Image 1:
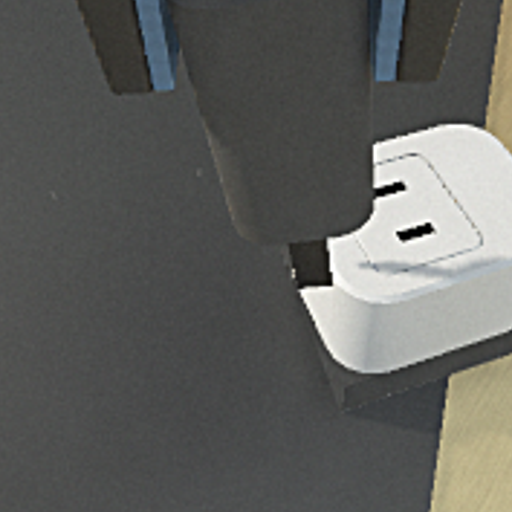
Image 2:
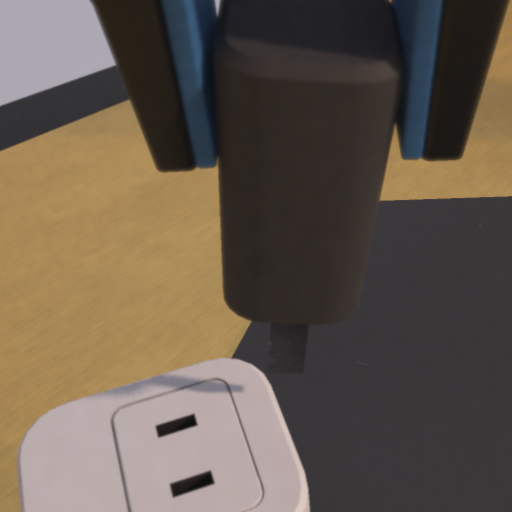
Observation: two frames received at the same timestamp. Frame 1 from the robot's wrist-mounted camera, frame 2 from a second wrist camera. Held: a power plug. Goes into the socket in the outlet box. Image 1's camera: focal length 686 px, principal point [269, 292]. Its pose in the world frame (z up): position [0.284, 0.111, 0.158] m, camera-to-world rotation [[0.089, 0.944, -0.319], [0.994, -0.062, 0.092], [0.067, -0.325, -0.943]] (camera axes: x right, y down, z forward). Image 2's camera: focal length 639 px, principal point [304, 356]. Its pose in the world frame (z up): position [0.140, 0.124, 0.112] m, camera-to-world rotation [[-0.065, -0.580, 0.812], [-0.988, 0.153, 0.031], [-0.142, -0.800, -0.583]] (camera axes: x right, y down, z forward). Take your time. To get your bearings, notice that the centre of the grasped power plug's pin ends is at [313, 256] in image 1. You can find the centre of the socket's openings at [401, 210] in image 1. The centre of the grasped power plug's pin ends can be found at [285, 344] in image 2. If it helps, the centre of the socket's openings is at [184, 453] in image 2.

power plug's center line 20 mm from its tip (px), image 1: [300, 179]
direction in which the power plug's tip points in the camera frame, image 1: [0.15, 0.56, 0.82]
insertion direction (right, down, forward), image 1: [0.04, 0.59, 0.80]
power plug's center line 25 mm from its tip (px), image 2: [293, 243]
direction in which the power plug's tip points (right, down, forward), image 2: [-0.07, 0.62, 0.78]
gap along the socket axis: 8.4 mm
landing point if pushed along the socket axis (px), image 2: [288, 369]
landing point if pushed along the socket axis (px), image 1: [312, 284]
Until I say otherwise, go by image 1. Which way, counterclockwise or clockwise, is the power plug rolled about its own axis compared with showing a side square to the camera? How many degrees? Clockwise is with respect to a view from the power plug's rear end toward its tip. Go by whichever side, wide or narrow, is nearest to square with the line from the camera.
4° clockwise
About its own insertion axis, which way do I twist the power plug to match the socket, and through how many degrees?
Counterclockwise, through 19 degrees.
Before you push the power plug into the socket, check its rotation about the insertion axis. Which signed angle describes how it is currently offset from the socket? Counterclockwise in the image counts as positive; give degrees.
-19°
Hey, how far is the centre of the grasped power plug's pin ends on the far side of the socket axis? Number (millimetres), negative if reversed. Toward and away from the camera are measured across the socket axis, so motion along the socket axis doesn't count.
-21.0
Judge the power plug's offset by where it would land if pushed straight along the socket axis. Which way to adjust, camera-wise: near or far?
Far.
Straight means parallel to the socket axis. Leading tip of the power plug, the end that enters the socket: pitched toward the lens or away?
Away
